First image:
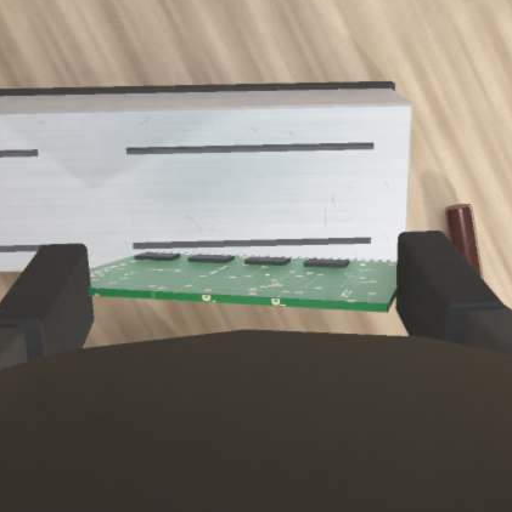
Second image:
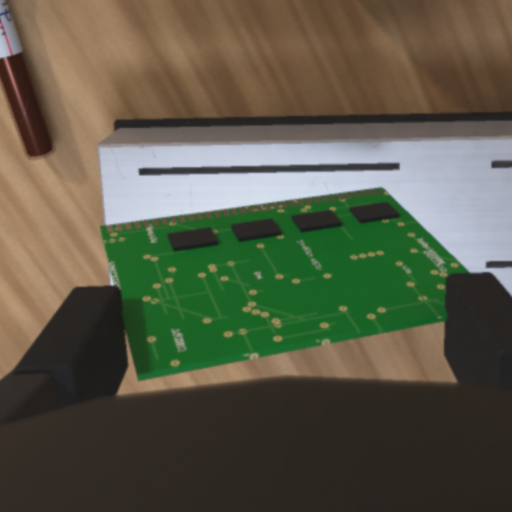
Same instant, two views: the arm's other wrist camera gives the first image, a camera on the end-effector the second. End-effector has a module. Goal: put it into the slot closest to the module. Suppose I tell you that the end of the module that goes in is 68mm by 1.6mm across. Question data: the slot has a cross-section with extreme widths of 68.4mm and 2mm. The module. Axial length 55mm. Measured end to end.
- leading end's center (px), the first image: (273, 258)
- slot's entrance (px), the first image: (252, 243)
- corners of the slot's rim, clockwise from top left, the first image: (135, 242), (368, 237), (367, 243), (135, 249)
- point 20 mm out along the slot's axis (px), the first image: (253, 268)
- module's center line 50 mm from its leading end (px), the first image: (208, 293)
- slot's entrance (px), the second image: (269, 169)
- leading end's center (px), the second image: (248, 208)
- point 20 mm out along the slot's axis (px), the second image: (269, 185)
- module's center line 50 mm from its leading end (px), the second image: (323, 326)
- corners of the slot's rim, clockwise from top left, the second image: (141, 167), (396, 162), (396, 170), (142, 175)
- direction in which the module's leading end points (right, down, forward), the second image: [-0.32, -0.47, 0.82]
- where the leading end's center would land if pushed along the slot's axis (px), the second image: (251, 185)
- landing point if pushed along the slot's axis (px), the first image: (269, 228)
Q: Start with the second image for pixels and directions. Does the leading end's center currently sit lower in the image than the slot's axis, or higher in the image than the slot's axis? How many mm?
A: lower, 4.5 mm
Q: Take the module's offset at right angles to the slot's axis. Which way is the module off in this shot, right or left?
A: It's off to the left.
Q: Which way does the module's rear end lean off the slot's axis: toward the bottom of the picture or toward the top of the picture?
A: down
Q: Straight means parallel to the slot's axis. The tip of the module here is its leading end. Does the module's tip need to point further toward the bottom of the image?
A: Yes
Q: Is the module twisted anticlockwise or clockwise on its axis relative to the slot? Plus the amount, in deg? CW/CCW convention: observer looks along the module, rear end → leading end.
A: anticlockwise, 1°
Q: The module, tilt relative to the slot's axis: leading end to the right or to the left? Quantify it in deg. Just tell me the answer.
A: left, 17°
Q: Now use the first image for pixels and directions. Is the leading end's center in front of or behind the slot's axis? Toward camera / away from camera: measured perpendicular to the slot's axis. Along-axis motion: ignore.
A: in front
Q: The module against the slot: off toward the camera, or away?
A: toward the camera
